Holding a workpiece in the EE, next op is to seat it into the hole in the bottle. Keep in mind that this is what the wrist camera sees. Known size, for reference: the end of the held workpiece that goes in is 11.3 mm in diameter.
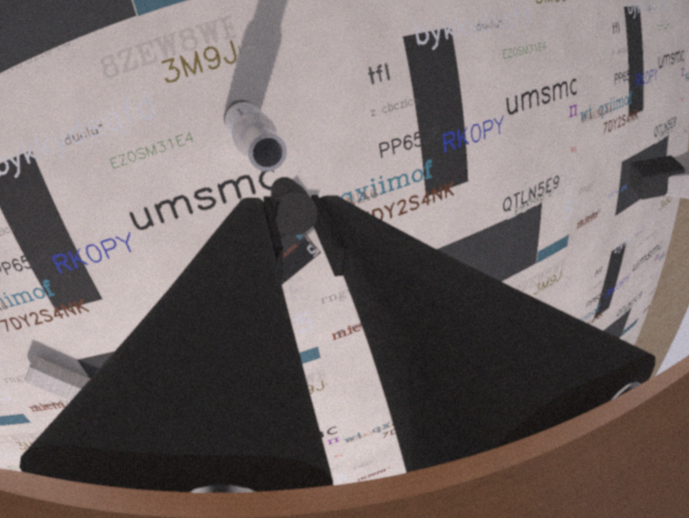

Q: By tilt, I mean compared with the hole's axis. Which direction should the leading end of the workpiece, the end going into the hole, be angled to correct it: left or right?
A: left
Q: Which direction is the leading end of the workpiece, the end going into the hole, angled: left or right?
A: right
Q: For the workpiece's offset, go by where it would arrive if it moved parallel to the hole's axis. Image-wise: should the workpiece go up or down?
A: Up
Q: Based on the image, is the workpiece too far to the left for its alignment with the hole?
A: Yes
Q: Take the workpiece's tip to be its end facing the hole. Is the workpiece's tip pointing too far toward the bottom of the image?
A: Yes
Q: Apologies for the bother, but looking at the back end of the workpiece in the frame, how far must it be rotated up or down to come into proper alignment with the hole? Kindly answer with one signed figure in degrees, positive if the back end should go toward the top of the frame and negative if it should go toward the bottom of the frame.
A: -5°
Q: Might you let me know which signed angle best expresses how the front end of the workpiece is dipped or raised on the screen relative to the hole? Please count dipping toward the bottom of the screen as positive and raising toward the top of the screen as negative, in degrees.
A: +5°
